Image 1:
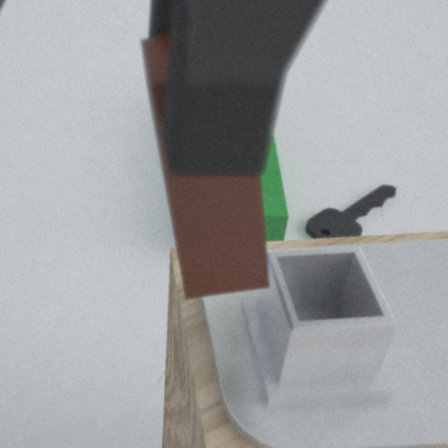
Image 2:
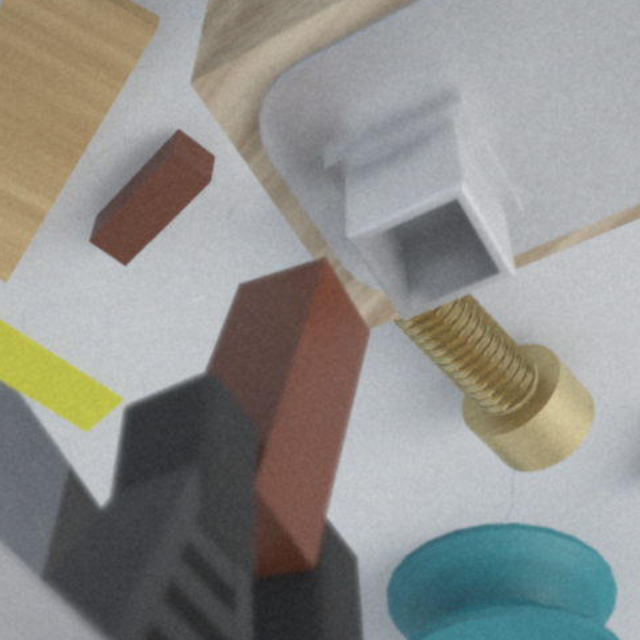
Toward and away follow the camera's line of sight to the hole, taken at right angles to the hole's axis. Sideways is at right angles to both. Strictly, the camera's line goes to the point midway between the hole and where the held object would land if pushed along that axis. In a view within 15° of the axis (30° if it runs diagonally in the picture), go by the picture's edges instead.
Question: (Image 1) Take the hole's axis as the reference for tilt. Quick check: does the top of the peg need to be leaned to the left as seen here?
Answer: No.

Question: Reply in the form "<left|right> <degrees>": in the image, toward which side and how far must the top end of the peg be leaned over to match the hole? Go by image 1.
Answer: right 10

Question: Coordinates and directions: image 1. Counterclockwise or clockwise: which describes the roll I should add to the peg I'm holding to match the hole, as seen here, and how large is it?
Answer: Counterclockwise, 2°.

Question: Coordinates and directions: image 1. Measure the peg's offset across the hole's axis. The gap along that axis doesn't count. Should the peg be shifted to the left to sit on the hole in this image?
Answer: No
